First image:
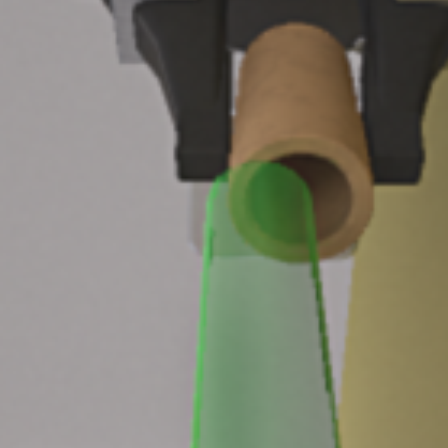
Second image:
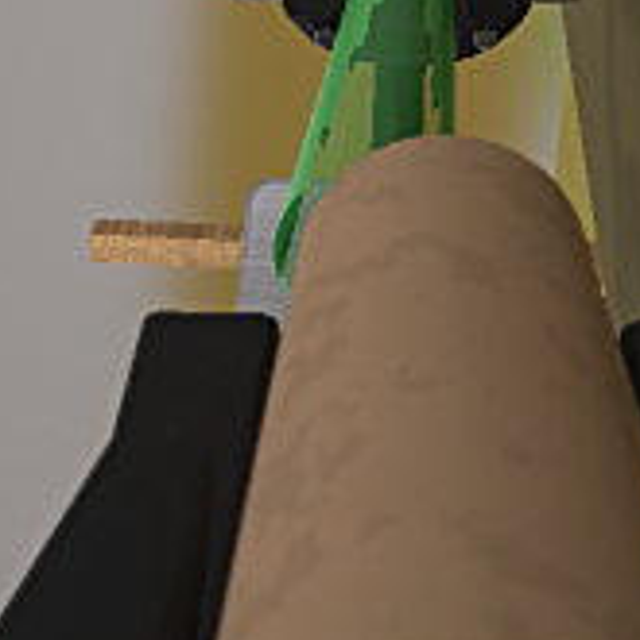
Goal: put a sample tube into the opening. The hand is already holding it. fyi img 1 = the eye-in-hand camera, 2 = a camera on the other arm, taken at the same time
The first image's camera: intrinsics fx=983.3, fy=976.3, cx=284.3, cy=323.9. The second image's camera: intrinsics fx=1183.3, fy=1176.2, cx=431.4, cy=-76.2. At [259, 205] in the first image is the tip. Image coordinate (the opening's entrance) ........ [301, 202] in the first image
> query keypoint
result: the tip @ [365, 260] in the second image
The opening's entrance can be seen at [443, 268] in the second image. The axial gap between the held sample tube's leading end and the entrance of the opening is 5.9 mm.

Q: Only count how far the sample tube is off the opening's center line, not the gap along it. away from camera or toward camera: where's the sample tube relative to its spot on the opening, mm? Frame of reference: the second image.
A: away from camera, 2.5 mm
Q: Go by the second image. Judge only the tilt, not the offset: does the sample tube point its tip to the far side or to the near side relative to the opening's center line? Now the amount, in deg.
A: far side, 1°
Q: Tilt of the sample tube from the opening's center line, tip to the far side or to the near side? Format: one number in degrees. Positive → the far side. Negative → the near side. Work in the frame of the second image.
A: 1
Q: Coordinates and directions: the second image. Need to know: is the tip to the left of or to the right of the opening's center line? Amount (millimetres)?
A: left, 6.8 mm
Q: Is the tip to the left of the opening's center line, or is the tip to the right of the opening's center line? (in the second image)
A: left
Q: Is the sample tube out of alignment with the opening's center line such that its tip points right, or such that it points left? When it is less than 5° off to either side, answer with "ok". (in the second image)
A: ok
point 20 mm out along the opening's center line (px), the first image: [304, 265]
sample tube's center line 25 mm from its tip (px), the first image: [261, 292]
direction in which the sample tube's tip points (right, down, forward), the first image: [-0.03, -0.58, 0.81]
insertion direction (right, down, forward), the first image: [-0.01, -0.57, 0.82]
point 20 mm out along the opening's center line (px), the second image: [439, 172]
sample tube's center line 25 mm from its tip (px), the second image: [380, 150]
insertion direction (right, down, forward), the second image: [0.01, 0.20, -0.98]
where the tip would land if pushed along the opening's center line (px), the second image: [362, 293]
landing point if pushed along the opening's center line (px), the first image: [259, 188]
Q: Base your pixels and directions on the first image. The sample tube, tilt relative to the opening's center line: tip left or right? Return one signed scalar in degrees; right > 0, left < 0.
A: -1
